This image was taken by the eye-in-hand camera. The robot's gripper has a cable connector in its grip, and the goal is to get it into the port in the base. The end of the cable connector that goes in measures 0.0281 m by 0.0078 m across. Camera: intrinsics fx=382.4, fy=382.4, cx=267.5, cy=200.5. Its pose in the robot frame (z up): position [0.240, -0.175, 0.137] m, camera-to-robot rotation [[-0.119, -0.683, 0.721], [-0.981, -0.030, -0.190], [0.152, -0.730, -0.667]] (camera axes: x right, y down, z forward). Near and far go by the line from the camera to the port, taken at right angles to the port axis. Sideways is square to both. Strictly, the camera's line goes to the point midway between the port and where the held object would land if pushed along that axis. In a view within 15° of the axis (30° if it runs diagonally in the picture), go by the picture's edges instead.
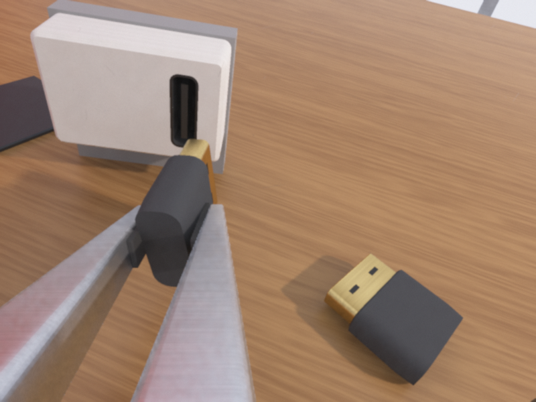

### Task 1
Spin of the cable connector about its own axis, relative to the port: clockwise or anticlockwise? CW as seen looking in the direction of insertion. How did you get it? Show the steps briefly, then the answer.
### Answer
Across its leading end, its midline runs from (192,173) to (213,174)
Matched to the port, that would run from (192,171) to (213,176)
So it's rolled about 10° anticlockwise
Answer: Anticlockwise
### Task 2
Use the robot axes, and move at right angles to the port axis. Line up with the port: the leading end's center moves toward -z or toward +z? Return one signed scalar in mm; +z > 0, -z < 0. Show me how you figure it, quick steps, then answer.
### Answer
Move to the right ≈ -12.3 mm, along [-0.14, -0.97, -0.21]
Move away from the viewer ≈ -7.8 mm, along [0.03, 0.20, -0.98]
z: -12.3 × -0.21 + -7.8 × -0.98 = 10.2 mm
Answer: 10.2
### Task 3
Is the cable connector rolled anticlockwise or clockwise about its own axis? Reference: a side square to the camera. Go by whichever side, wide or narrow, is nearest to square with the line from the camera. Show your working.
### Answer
Across its leading end, its midline runs from (192,173) to (213,174)
Square to the camera, that would run from (192,169) to (213,178)
So it's rolled about 27° anticlockwise
Answer: Anticlockwise
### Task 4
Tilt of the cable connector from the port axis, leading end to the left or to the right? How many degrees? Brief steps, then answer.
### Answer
Leading end at (203,173)
30 mm back along its center line: (174,234)
If it were straight, that would be at (188,237)
The difference has a component of 13.6 px to the left
At about 3.5 px/mm, that's 13.6 / 3.5 = 3.9 mm
Its rear end leans asin(3.9 / 30) = 7° that way, so its leading end points to the right
Answer: 7° right
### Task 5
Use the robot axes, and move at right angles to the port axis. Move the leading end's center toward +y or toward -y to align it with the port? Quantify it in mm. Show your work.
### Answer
Move to the right ≈ -12.3 mm, along [-0.14, -0.97, -0.21]
Move away from the viewer ≈ -7.8 mm, along [0.03, 0.20, -0.98]
y: -12.3 × -0.97 + -7.8 × 0.2 = 10.4 mm
Answer: 10.4 mm +y
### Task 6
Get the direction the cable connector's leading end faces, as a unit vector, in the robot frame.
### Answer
[0.96, -0.26, -0.02]
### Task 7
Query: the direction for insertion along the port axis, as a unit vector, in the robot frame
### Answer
[0.99, -0.14, 0.00]
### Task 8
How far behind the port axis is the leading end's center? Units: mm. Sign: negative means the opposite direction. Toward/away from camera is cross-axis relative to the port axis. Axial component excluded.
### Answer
7.8
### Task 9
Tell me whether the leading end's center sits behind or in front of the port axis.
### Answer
Behind
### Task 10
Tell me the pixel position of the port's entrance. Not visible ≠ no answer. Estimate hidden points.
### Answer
(183,114)
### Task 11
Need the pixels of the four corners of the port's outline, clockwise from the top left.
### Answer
(171,75), (196,79), (194,147), (172,144)
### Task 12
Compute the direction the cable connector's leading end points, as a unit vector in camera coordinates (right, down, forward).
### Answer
[0.14, -0.64, 0.76]
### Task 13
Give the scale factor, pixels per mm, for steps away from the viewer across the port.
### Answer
2.3
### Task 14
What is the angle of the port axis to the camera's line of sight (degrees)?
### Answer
32
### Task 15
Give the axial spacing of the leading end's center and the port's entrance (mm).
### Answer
20.7
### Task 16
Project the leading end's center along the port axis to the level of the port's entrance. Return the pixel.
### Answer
(210,140)
